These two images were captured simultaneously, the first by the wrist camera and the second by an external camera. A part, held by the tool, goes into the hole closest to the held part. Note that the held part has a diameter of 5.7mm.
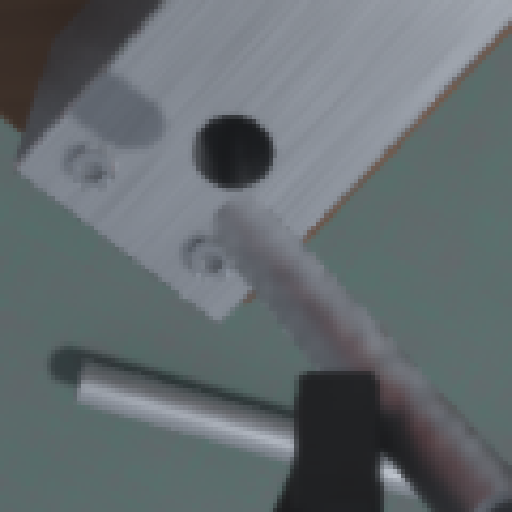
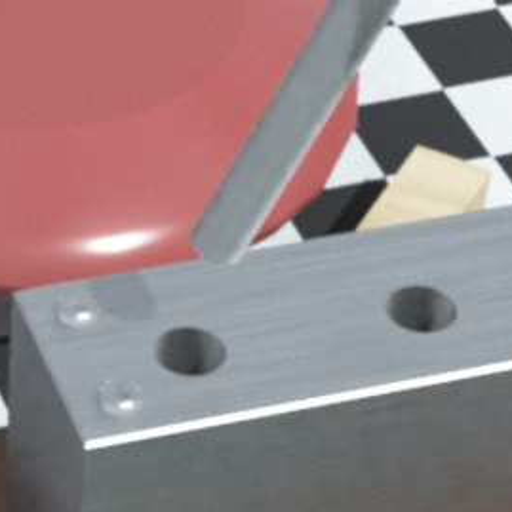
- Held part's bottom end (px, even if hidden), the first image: (241, 224)
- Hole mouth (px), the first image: (233, 152)
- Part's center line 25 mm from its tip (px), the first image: (334, 331)
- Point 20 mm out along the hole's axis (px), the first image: (221, 257)
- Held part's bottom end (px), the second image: (213, 247)
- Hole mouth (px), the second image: (189, 351)
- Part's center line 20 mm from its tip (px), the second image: (302, 102)
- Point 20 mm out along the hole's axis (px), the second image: (205, 199)
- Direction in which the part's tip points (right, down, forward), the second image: [-0.37, 0.57, 0.74]
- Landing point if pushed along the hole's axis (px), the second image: (202, 356)
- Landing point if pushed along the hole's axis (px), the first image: (248, 151)
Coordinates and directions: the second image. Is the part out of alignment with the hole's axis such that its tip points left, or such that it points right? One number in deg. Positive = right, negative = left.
-20
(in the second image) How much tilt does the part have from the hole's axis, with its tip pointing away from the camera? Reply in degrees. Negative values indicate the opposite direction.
1
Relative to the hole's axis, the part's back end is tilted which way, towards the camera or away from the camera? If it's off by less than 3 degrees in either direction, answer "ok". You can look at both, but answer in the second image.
ok
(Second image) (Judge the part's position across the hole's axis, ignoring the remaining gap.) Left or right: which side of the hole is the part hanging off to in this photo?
right
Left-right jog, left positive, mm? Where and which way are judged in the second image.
1.3 mm
